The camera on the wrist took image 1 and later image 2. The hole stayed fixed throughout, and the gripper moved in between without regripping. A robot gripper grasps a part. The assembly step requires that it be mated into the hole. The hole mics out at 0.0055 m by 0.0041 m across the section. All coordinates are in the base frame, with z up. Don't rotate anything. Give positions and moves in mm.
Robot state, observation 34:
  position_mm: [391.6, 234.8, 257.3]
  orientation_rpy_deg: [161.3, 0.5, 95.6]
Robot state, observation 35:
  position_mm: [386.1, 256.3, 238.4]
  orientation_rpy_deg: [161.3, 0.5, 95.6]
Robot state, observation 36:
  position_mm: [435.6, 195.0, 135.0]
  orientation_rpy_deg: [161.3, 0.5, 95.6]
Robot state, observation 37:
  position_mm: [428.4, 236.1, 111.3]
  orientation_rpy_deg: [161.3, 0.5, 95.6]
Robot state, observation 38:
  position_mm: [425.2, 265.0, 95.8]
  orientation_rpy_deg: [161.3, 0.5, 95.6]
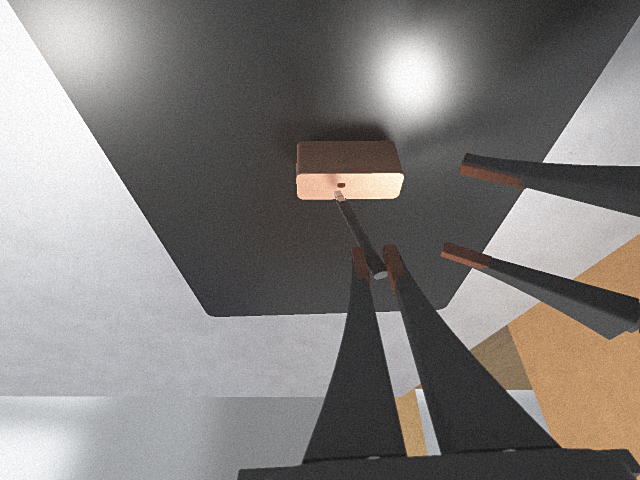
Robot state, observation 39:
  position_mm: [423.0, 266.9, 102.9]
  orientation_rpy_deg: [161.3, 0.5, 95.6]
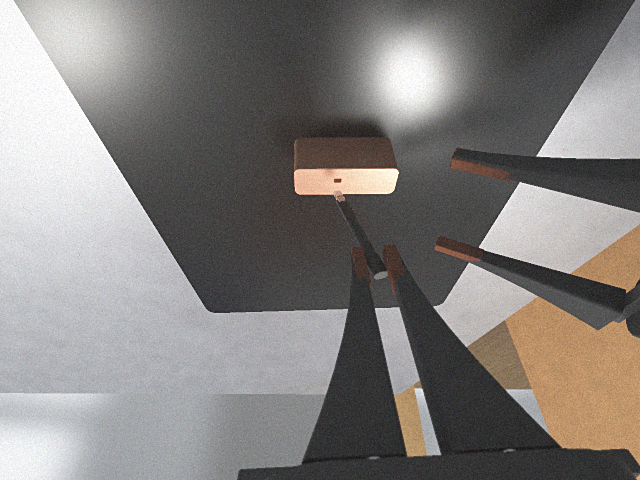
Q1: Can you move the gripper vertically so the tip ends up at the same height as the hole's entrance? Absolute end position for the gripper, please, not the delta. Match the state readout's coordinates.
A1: [423.0, 266.9, 90.9]

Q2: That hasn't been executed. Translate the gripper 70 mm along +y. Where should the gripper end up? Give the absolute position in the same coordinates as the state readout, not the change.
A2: [423.0, 336.9, 102.9]

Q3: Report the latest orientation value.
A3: [161.3, 0.5, 95.6]
